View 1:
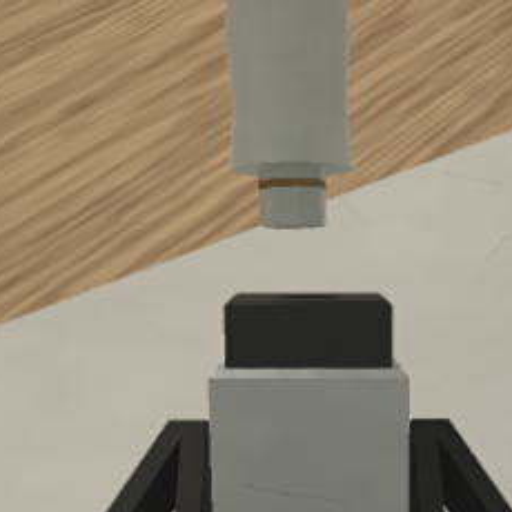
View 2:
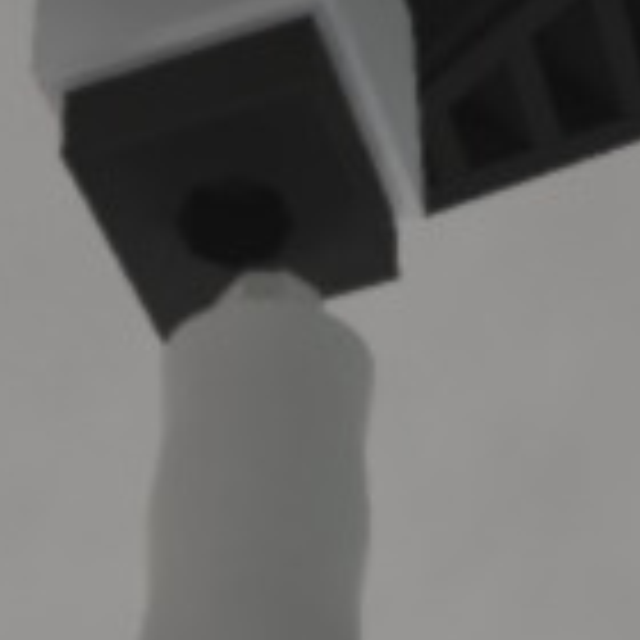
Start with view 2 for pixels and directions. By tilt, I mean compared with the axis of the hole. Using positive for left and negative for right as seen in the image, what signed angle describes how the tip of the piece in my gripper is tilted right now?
-3°

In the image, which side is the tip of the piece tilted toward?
Right

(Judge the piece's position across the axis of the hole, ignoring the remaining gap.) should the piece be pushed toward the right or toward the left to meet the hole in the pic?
toward the left

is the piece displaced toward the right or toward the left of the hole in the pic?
toward the right

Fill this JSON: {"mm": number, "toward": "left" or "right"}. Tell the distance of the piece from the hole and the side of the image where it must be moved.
{"mm": 2.1, "toward": "left"}

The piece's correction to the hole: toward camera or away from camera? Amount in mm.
Toward camera, 0.7 mm.

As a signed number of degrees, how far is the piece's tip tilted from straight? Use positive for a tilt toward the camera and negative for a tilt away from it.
+2°

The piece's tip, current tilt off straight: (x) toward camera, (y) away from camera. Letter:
x

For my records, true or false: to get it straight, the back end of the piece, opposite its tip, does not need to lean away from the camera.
True
